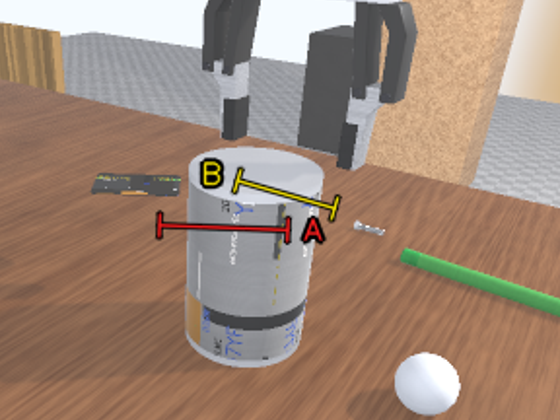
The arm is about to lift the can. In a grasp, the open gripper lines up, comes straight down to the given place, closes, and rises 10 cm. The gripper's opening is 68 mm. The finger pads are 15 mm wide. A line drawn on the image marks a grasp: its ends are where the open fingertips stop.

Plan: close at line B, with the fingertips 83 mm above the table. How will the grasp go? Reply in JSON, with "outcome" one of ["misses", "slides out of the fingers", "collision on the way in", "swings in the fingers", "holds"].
{"outcome": "slides out of the fingers"}
